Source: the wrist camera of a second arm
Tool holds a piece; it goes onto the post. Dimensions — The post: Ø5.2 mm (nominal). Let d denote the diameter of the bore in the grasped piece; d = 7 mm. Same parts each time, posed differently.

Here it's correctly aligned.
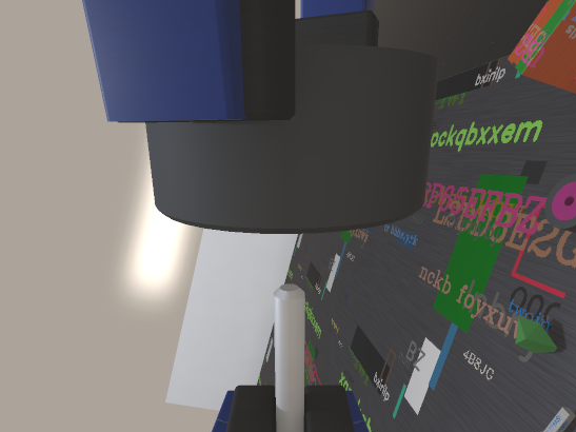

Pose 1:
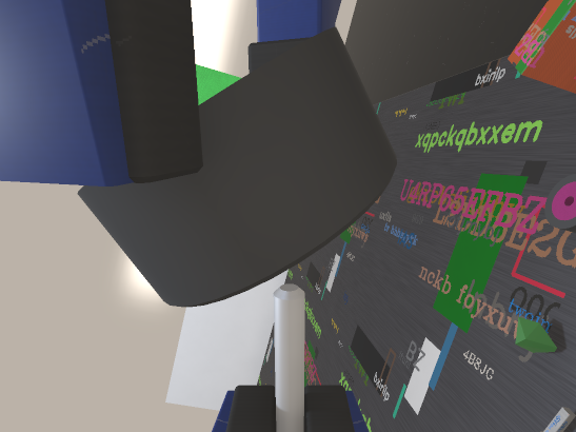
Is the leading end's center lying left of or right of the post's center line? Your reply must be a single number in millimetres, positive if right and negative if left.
-2

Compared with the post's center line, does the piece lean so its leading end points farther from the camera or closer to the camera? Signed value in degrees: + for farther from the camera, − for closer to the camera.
4

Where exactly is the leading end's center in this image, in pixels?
(274, 223)

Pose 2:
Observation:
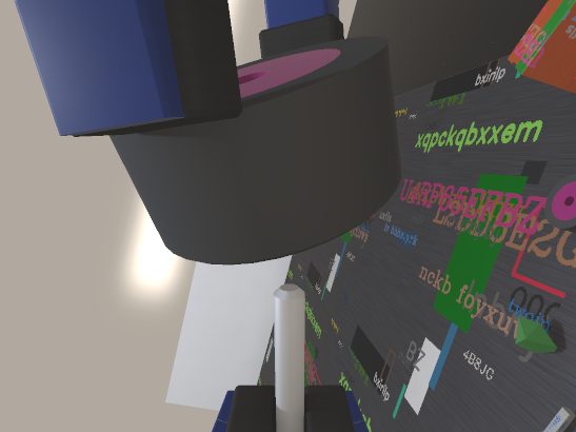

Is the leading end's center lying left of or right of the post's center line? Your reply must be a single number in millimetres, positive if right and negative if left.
-2

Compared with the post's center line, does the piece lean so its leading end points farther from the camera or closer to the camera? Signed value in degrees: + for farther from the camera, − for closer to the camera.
14

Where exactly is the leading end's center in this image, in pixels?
(277, 195)

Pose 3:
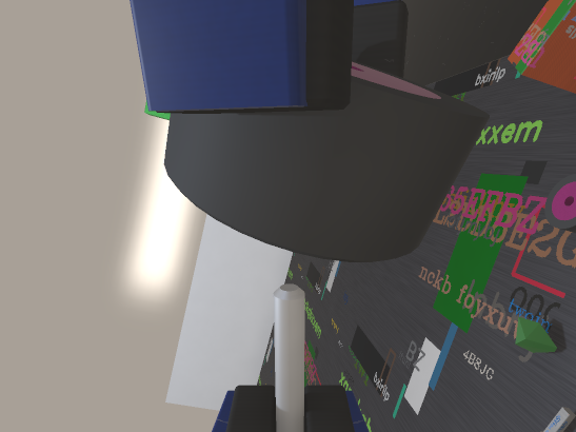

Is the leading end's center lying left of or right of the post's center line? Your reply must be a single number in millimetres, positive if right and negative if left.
1

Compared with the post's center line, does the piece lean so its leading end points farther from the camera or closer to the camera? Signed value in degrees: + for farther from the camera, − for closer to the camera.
13

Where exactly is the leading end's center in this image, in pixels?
(296, 189)

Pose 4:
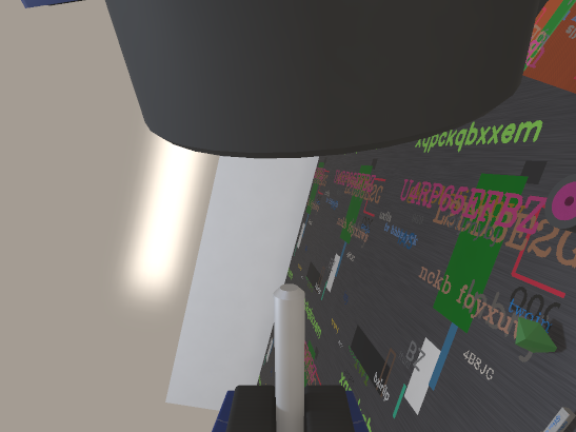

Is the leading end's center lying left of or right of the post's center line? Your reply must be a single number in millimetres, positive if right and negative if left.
4

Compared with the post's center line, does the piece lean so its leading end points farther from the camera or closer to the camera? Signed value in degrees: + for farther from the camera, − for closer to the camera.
18

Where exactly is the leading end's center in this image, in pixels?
(320, 90)

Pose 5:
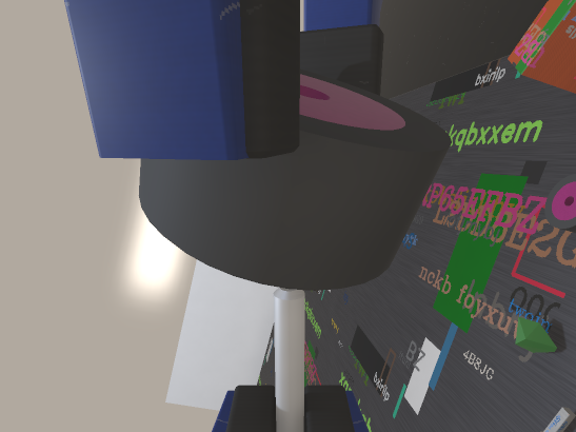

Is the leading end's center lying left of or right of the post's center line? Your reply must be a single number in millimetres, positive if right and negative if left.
-3

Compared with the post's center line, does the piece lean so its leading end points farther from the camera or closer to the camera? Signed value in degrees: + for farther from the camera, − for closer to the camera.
15

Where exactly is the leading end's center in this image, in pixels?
(272, 211)

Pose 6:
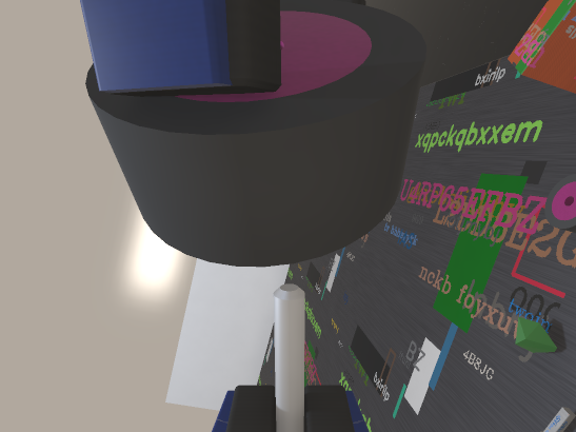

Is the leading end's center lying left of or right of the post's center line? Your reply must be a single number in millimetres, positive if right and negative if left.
-3

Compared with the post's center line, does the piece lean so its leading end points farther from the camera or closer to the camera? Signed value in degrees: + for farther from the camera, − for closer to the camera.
29

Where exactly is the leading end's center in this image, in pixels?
(268, 173)

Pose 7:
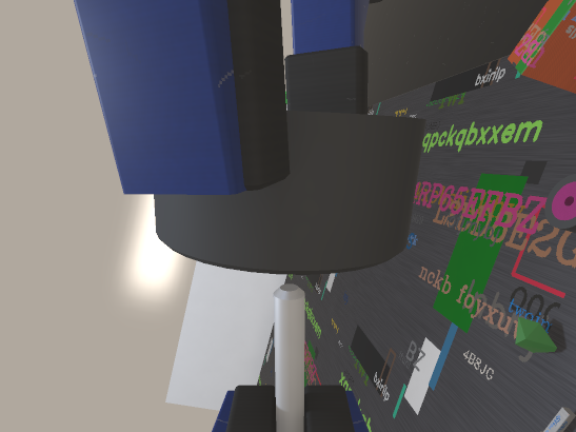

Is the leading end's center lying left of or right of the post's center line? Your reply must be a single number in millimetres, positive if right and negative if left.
-1

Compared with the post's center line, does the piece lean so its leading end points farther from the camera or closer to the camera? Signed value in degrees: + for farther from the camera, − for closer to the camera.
0

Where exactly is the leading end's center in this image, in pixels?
(281, 231)
